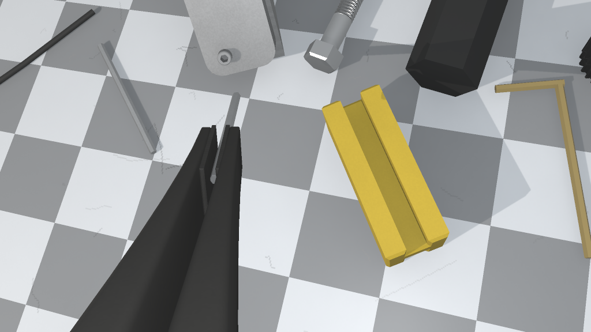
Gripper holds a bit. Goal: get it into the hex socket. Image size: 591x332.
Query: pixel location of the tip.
(236, 95)
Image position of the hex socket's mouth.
(224, 58)
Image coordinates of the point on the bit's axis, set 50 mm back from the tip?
(223, 148)
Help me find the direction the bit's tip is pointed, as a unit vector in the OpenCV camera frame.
[0.00, -0.47, 0.88]
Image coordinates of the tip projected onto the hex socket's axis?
(216, 80)
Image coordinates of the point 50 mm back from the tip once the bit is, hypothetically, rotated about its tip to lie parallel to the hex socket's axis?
(224, 148)
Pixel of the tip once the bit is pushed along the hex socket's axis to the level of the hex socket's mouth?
(241, 72)
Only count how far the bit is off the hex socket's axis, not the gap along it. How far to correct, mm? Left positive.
9 mm
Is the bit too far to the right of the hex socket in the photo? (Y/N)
Y
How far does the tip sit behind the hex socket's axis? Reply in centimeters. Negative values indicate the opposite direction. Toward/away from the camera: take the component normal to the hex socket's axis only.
0.4
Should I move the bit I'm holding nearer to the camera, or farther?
I should move it nearer.
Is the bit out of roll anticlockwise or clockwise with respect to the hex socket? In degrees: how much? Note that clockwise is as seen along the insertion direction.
Unclear from this view: probably between 17 deg clockwise and 15 deg anticlockwise. I'd look again from closer, or from another side.
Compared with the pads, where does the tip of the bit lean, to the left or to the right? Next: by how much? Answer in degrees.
Right, 1 deg
